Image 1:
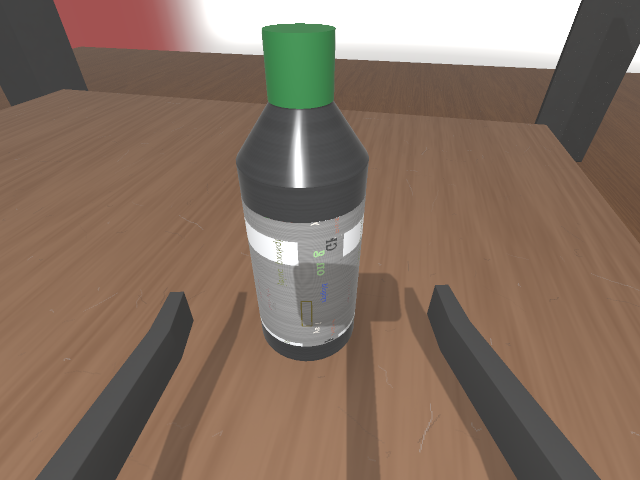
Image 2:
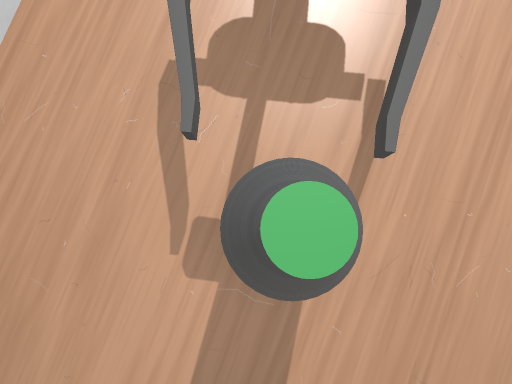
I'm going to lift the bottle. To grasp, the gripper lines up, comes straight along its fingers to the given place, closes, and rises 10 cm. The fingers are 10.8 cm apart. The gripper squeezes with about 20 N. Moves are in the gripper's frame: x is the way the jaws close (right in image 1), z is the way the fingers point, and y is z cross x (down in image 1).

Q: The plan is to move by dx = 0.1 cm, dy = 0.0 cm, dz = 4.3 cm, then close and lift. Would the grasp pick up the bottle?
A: Yes.

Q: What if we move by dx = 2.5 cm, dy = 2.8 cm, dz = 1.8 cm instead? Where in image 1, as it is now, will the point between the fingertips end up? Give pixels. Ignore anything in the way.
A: (358, 312)

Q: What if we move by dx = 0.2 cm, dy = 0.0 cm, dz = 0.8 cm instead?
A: (315, 289)

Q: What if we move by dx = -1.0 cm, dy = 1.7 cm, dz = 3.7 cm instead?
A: (292, 273)

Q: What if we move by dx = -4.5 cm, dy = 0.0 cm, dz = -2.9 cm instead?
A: (194, 365)

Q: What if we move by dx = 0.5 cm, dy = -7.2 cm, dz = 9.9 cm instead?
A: (315, 76)

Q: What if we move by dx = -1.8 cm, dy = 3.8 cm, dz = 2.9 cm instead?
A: (279, 311)

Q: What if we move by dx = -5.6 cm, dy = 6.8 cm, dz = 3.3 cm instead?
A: (223, 339)
